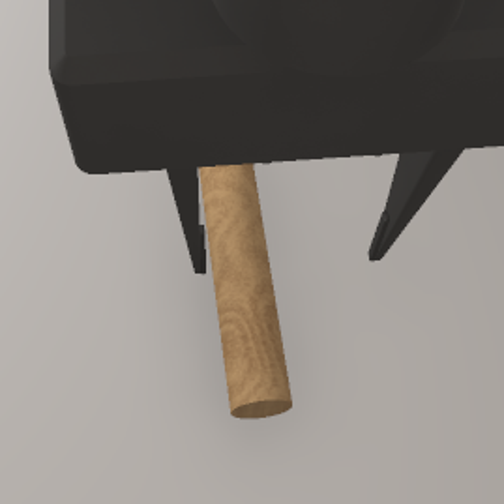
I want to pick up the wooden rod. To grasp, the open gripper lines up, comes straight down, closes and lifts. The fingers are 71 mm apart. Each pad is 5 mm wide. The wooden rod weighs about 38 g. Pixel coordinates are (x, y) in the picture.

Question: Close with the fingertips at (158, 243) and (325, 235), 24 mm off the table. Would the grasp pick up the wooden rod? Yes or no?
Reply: No
